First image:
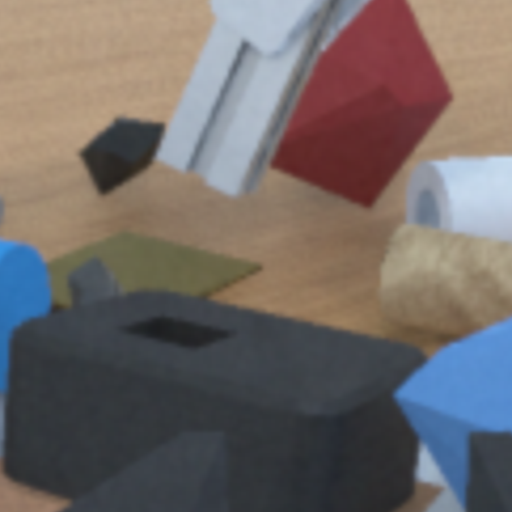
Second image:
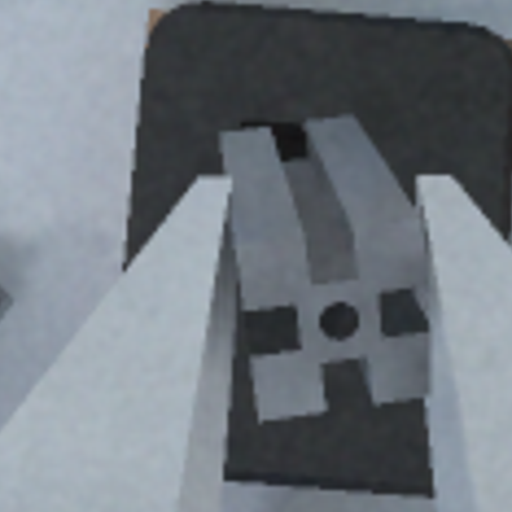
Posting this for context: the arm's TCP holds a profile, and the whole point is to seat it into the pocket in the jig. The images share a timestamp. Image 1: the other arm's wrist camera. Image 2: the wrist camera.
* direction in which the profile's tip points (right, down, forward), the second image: [-0.10, -0.21, 0.97]
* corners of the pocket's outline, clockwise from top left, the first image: x=114, y=329, x=162, y=315, x=239, y=333, x=194, y=349

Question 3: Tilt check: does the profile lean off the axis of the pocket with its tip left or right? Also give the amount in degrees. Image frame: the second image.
left, 5°
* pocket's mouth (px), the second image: x=297, y=184
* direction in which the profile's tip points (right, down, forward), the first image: [-0.42, 0.89, 0.19]
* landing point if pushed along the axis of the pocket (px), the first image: x=190, y=334

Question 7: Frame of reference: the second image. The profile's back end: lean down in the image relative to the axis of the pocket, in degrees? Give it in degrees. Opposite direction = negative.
17

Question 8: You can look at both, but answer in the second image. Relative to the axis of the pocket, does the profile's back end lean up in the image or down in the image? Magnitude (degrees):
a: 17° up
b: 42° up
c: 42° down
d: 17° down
d
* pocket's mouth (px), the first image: x=177, y=331
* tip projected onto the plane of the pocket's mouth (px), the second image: x=295, y=204
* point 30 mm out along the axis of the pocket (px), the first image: x=195, y=161
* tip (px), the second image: x=294, y=189

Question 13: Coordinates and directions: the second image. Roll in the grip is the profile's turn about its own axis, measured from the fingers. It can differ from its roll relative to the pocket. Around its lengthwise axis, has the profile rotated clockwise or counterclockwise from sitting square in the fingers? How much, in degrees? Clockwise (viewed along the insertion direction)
counterclockwise, 6°
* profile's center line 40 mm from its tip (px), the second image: x=331, y=297
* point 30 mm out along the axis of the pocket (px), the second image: x=296, y=164

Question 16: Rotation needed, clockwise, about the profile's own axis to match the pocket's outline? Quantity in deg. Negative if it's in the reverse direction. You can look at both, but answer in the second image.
12
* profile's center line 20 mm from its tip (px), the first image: x=255, y=67

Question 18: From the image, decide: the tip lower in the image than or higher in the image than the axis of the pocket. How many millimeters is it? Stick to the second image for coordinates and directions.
lower, 2.6 mm

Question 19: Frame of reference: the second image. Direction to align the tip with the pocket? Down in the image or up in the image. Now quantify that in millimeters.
up, 2.6 mm
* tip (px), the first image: x=207, y=175
